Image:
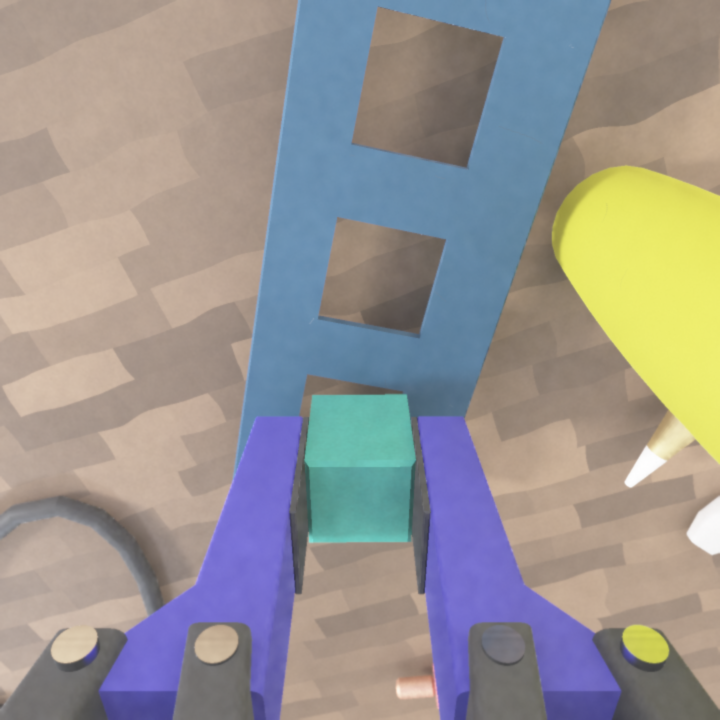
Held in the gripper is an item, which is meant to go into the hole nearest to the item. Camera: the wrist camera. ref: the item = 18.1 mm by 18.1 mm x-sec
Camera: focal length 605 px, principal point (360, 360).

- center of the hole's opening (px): (346, 423)
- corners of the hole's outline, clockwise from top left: (307, 374), (404, 391), (382, 468), (291, 453)
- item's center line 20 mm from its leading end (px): (360, 499)
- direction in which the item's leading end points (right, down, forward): [-0.01, -0.48, 0.88]
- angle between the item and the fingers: 0.4°
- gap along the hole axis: 3.0 mm
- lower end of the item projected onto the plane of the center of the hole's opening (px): (359, 422)
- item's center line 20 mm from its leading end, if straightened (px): (359, 499)
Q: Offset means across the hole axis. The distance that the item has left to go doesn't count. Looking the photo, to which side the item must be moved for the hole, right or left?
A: Left
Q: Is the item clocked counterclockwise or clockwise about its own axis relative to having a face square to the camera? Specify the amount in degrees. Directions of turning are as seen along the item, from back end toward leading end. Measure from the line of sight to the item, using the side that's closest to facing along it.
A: clockwise, 0.5°
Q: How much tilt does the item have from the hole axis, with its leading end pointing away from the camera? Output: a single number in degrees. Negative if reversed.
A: 0.4
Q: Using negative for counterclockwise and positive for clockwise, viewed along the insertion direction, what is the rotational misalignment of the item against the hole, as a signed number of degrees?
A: -11.7°
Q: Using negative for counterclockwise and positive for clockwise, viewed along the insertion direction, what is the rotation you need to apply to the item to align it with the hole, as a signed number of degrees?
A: +11.7°
